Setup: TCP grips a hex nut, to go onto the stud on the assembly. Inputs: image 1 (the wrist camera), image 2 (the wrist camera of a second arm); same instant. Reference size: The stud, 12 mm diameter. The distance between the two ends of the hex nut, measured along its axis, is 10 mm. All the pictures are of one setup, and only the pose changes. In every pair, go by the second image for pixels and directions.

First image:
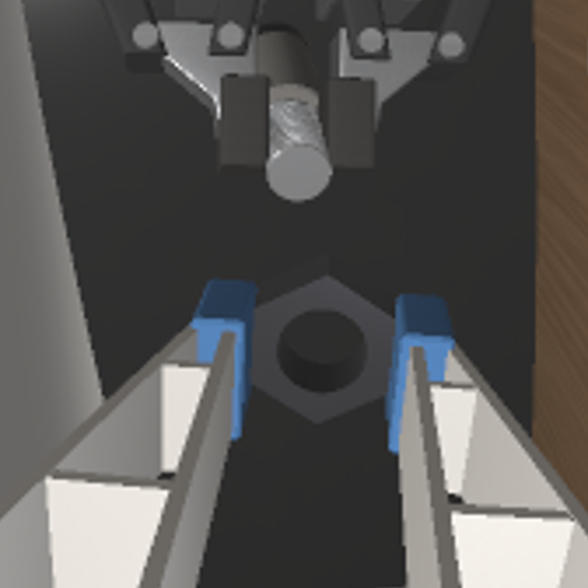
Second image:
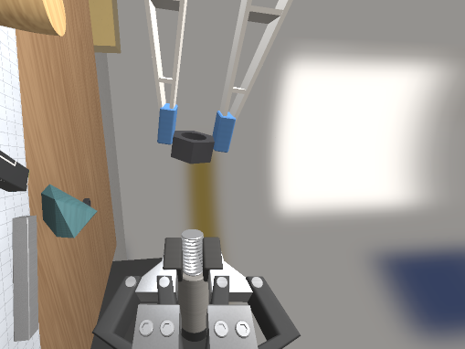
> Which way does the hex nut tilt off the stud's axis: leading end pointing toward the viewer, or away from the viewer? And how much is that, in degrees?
14° away
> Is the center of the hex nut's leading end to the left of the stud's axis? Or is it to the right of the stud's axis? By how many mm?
0.0 mm

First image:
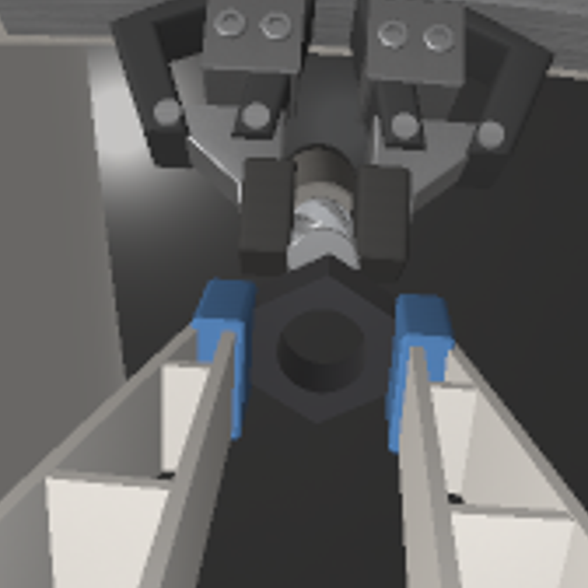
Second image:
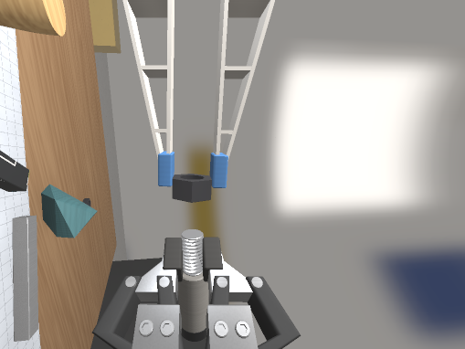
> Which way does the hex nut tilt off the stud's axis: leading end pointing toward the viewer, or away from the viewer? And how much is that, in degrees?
1° toward
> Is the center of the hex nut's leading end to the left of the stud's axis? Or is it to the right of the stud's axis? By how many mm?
0.1 mm left

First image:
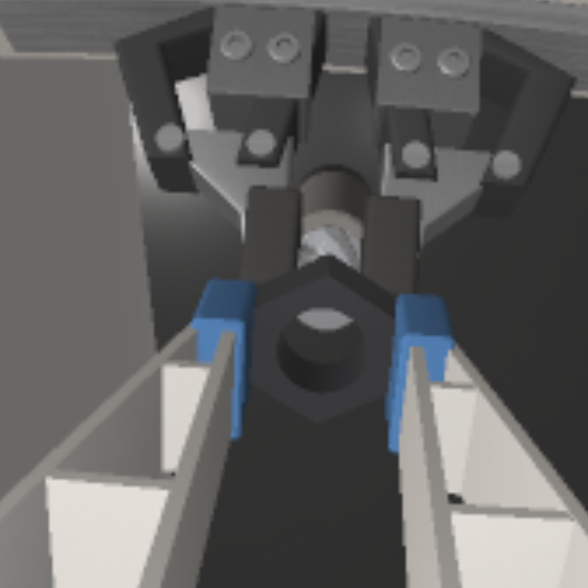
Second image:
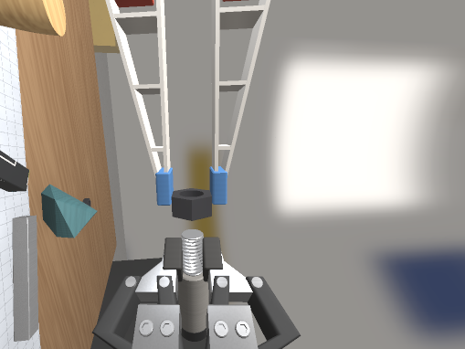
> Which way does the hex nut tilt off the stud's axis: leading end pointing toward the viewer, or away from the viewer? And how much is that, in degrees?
0°
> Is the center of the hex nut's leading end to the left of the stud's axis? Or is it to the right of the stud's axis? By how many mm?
0.0 mm

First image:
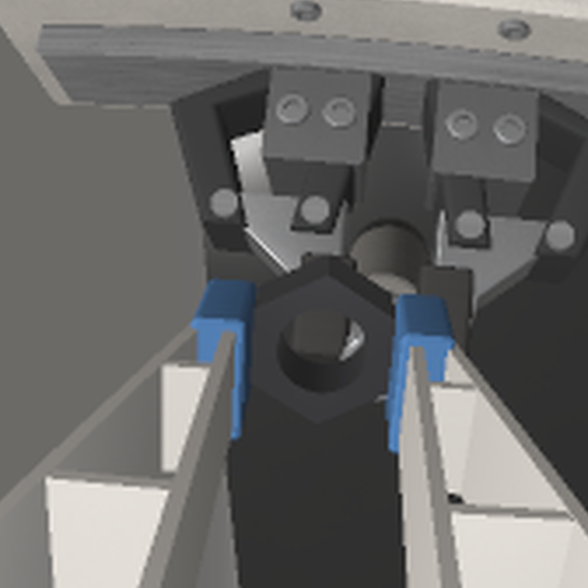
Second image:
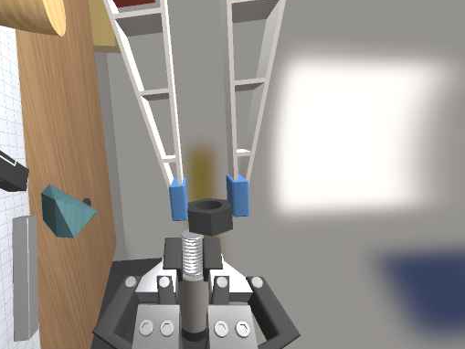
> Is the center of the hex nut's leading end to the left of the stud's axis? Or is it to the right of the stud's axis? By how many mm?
8.8 mm right

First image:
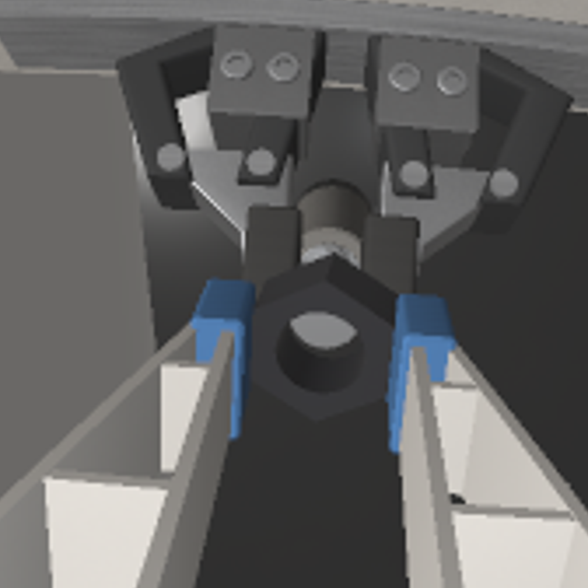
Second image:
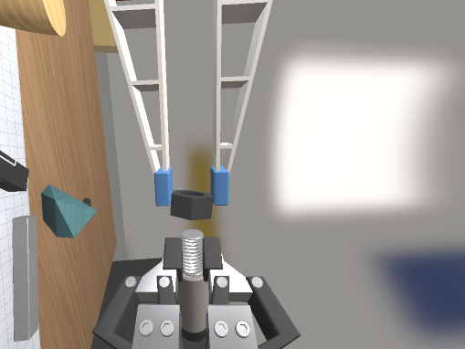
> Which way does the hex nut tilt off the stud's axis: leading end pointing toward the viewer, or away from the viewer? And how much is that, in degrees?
6° toward
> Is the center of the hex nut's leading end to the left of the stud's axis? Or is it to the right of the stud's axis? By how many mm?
0.7 mm left

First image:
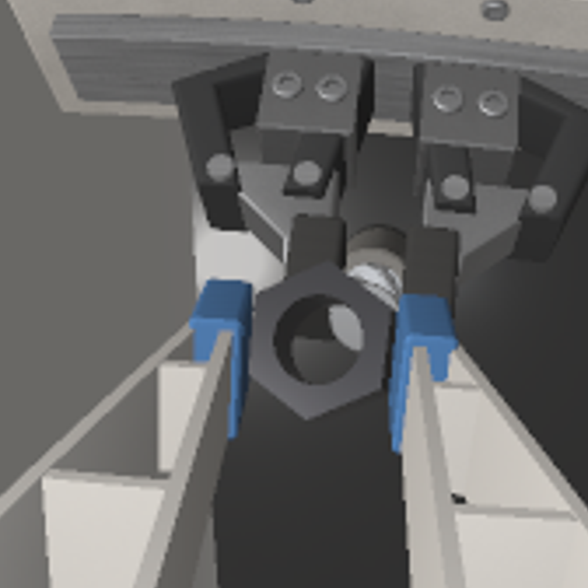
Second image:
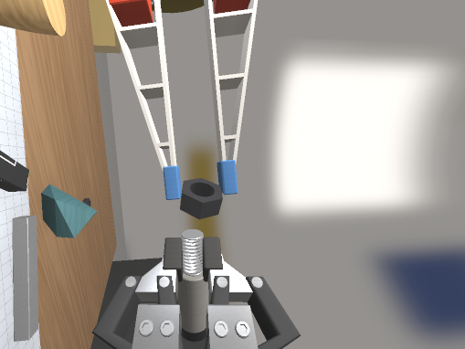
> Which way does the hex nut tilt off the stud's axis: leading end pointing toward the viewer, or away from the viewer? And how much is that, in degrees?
19° away
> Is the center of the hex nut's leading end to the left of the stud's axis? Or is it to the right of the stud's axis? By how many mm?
3.7 mm right
